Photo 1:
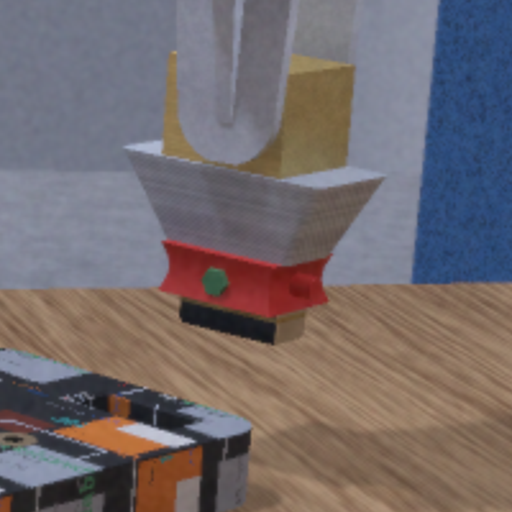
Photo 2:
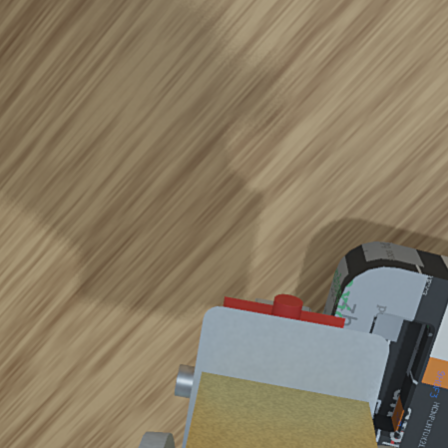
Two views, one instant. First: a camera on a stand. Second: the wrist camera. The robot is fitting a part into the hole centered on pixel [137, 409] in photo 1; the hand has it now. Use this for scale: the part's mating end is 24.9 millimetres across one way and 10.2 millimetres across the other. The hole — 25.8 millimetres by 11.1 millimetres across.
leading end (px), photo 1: (240, 330)
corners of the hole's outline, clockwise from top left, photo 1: (71, 399), (108, 391), (203, 420), (167, 429)
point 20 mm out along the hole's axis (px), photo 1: (144, 313)
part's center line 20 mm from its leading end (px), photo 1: (248, 235)
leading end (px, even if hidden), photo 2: (271, 360)
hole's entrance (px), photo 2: (387, 376)
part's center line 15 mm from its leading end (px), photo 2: (269, 401)
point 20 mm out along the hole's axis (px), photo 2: (401, 430)
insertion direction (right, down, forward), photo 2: [0.08, -0.29, 0.96]
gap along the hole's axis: 14 mm
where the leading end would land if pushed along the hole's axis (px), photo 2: (272, 327)
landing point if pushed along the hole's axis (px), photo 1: (235, 395)
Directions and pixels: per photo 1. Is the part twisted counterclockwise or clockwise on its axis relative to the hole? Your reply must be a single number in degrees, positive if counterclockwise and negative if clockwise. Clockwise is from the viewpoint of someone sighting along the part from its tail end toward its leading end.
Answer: 4
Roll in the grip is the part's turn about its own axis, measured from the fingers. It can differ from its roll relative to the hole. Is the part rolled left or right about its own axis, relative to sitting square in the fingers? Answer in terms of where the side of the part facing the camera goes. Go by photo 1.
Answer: left
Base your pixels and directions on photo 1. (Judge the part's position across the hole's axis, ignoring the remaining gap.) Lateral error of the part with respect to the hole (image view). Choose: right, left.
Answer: Right
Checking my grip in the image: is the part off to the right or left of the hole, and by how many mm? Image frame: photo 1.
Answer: Right, 20 mm
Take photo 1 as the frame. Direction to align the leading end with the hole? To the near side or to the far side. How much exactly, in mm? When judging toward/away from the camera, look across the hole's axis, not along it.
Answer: 17 mm to the near side
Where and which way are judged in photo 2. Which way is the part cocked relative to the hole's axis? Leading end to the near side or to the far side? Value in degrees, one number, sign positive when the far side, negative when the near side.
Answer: 0
